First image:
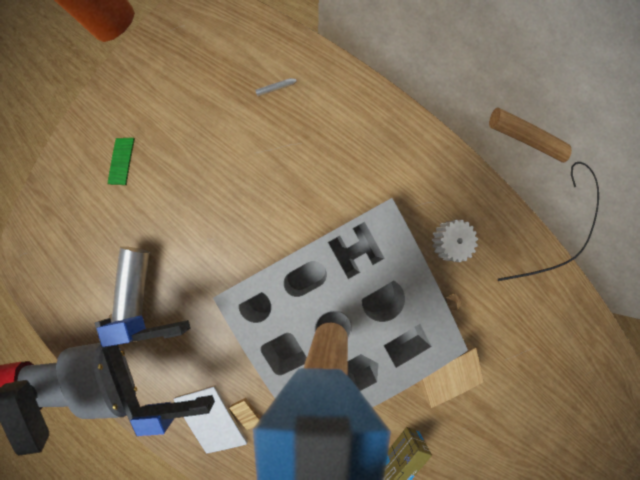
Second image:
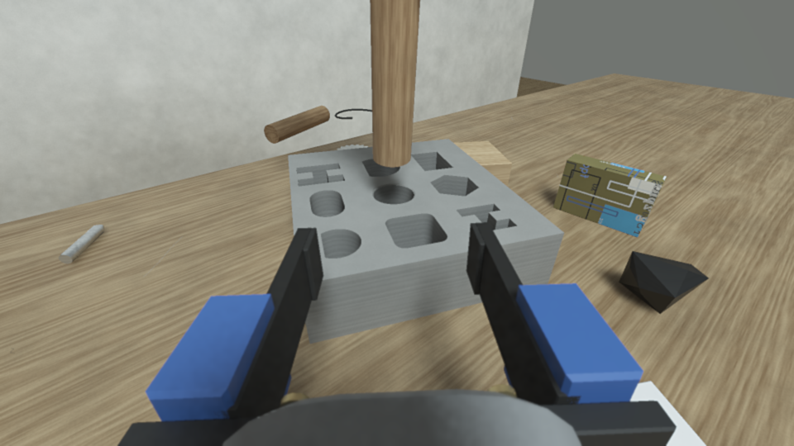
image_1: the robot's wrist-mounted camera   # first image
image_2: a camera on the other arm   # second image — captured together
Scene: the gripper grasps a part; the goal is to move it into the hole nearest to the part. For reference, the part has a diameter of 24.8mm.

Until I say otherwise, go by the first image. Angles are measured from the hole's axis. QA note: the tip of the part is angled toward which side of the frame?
Right
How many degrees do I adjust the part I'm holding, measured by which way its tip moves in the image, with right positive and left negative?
-6.4°
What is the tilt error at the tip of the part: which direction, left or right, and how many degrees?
Right, 6.4°
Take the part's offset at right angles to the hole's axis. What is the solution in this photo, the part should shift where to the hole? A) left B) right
B
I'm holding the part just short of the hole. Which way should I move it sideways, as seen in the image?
Right.
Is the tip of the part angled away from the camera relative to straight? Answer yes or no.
no
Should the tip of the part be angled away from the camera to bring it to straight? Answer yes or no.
yes
